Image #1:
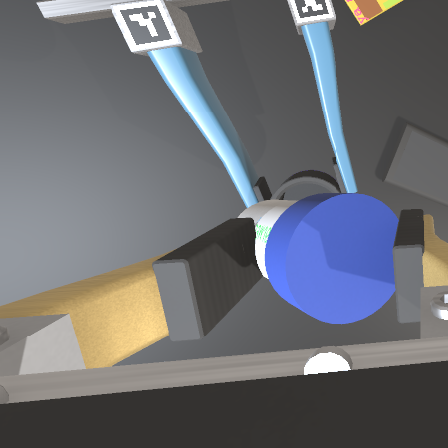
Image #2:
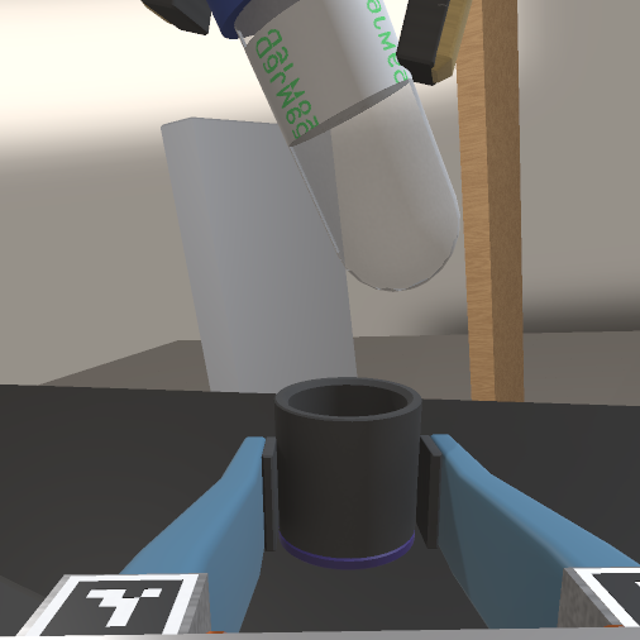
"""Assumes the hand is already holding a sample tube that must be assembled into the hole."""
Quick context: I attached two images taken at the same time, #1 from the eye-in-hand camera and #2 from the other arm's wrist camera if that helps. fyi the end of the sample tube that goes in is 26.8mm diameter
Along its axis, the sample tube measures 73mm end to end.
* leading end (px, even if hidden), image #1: (262, 233)

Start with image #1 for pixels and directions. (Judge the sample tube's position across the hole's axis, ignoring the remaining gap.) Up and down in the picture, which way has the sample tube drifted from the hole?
Down

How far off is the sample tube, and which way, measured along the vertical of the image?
1.6 mm toward the bottom
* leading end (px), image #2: (419, 283)
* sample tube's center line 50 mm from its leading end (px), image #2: (318, 40)
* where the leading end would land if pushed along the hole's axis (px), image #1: (272, 219)

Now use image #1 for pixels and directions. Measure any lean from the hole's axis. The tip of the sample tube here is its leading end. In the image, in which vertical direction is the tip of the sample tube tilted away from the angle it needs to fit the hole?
Down
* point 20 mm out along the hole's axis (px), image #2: (348, 309)

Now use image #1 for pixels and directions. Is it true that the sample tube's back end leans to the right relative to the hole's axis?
yes

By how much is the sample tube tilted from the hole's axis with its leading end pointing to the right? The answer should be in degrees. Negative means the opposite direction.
-25
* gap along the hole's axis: 25.7 mm
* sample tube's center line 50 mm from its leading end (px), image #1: (315, 247)
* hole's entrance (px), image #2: (347, 395)
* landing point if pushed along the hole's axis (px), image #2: (413, 397)
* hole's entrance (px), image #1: (308, 213)
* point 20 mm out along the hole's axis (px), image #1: (305, 223)

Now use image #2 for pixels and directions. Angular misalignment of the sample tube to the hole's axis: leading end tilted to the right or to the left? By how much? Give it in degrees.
right, 25°

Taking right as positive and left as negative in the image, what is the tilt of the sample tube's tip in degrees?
25°
